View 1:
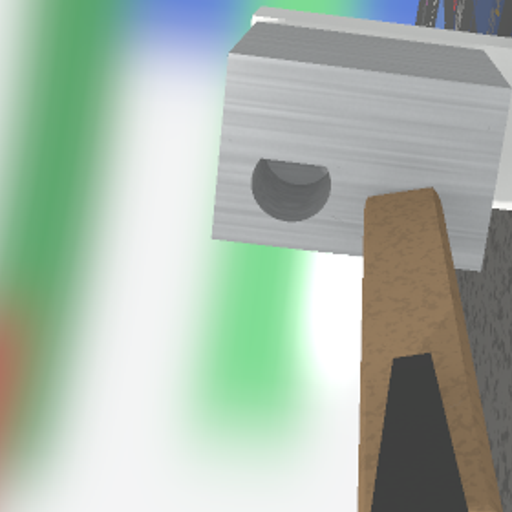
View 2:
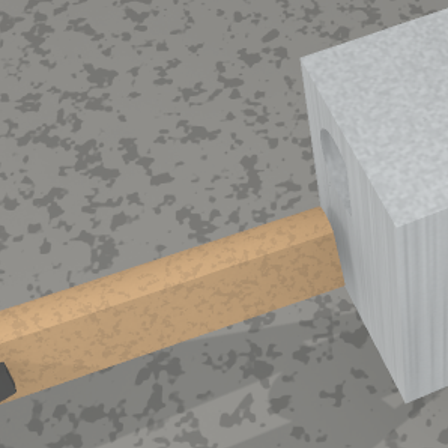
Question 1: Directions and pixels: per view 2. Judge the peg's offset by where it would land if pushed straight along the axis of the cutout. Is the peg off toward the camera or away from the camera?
away from the camera

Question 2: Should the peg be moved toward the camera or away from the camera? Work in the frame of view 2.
toward the camera

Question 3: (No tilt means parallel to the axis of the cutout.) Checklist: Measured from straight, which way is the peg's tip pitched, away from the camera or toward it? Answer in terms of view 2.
The tip is pitched 2° toward the camera.

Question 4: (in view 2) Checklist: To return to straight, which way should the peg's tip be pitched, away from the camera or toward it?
The tip should be pitched 2° away from the camera.

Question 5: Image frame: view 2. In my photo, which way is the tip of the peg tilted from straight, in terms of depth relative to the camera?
Toward the camera

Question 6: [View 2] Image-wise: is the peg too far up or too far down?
Too far down

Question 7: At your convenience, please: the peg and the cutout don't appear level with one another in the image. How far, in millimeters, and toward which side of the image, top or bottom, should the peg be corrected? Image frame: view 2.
Toward the top, 13.1 mm

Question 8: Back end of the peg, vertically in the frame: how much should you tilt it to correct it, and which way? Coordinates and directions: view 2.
2°, down

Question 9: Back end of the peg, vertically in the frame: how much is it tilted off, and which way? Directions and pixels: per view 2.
2°, up
